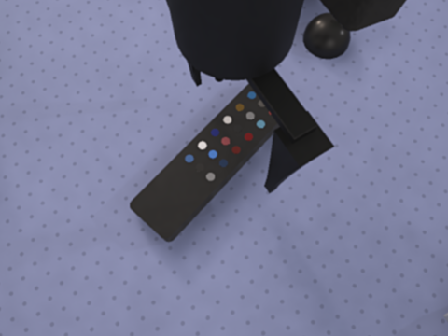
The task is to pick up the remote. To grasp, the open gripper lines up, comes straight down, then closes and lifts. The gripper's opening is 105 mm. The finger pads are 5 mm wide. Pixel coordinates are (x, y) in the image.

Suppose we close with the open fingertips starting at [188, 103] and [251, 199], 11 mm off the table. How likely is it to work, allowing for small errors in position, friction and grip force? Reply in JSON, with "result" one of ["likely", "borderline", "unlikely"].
{"result": "likely"}
